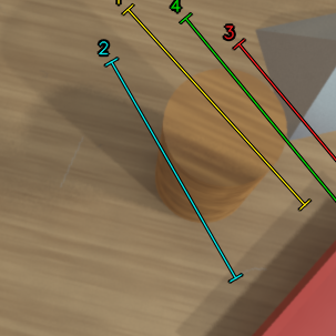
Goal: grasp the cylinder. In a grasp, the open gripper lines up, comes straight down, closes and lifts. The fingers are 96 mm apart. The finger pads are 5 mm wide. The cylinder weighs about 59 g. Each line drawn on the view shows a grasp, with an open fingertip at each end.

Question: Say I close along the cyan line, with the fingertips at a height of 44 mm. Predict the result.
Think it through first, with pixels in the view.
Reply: Open fingertips: (111, 62) and (235, 278)
Way in: clear.
The fingers overlap it by 25 mm from their tips.
They meet a corner or a slope.
That's too steep for friction to hold.
Answer: It slips out as the fingers close.
